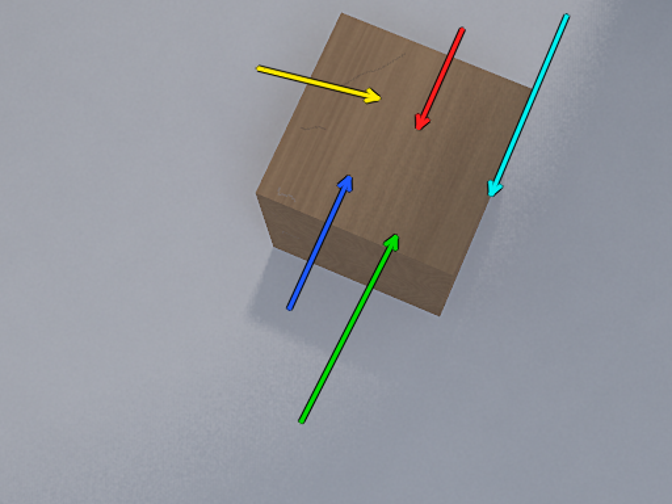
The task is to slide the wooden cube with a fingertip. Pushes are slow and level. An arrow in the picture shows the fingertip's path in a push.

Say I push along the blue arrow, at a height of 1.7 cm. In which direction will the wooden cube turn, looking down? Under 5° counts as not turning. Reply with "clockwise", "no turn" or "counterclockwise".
clockwise
